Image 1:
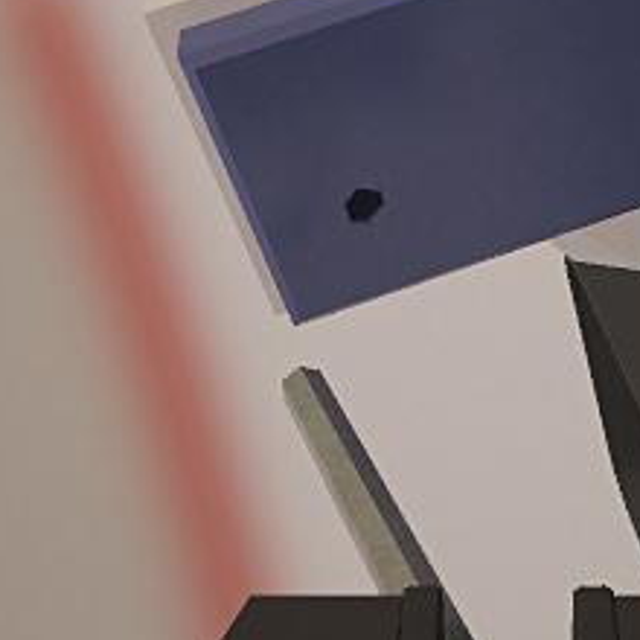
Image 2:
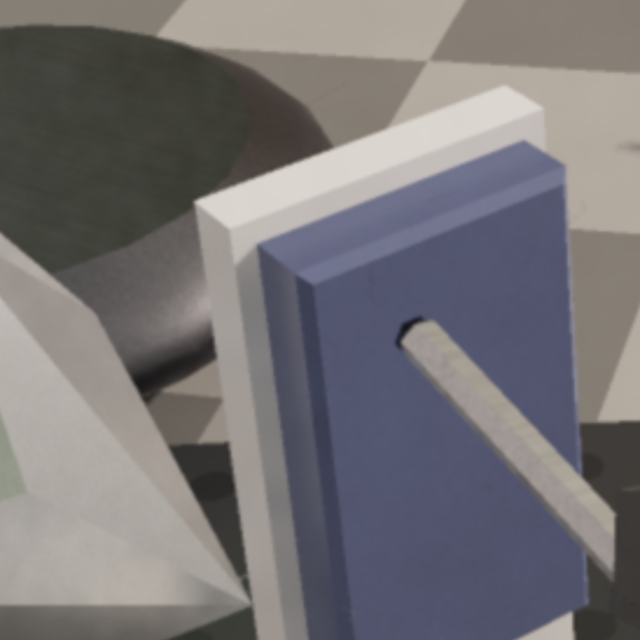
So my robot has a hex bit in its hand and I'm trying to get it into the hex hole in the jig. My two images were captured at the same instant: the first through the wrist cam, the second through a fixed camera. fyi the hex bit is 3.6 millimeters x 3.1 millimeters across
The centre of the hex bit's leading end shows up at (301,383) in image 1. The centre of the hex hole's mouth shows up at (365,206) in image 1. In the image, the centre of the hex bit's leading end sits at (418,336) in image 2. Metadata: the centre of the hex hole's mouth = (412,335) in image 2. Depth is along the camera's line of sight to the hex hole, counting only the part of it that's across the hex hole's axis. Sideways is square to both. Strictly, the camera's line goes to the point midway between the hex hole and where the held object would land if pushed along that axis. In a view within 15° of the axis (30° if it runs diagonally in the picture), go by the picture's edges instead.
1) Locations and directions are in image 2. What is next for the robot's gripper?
Tilt the hex bit's tail end 7.9 degrees toward the top of the picture and 10.8 degrees toward the viewer, pivoting on its tip. Turn it 13.9 degrees anticlockwise, as seen from its tail end. Move the hex bit 10.9 mm away from the viewer. Then push it straight in.
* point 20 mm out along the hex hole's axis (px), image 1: (396,342)
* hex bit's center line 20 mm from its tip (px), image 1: (388,548)
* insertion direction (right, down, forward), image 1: [-0.21, -0.43, 0.88]
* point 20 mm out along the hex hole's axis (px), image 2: (550,441)
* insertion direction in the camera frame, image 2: [-0.56, -0.40, 0.72]
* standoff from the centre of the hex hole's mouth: 12.0 mm
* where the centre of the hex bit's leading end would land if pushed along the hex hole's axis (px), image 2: (338,275)
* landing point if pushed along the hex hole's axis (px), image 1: (293,299)
